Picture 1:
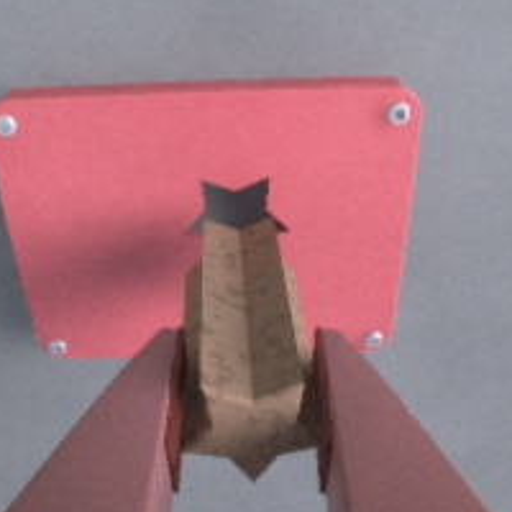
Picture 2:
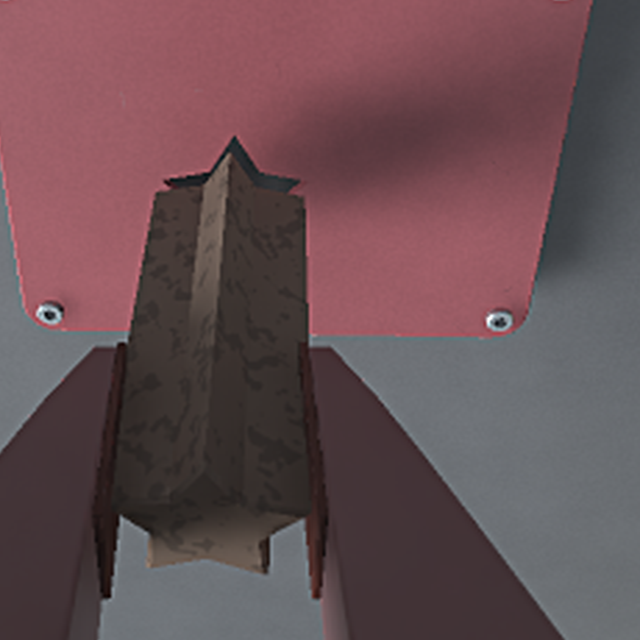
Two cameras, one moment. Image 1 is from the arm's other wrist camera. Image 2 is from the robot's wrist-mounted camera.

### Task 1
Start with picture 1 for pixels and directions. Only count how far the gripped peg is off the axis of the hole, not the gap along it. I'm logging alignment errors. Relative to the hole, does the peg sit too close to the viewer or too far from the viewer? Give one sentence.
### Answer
It sits too far from the viewer.
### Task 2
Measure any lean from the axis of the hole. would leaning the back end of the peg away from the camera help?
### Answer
yes
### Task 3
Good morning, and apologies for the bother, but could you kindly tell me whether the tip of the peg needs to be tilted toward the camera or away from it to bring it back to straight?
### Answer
Toward
